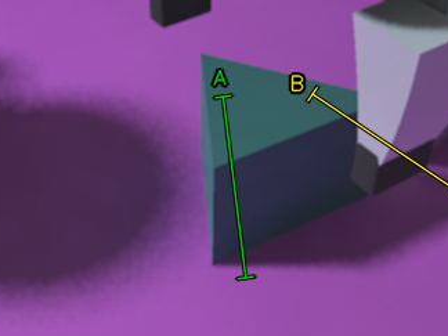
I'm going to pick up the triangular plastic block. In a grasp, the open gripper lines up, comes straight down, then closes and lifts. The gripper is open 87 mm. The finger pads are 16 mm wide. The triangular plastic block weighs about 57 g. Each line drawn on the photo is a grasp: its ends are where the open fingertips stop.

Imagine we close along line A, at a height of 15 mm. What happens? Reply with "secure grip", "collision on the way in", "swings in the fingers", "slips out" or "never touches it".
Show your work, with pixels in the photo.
Open fingertips: [223, 96] and [245, 277]
Way in: clear.
The fingers overlap it by 25 mm from their tips.
Width at the pads: 57 mm
Once gripped, the pads press on it about 5° from head-on.
Weight: about 57 g
Center of mass: [263, 154], 11 mm horizontally from the middle of where it's gripped
The pads can hold that.
Answer: secure grip
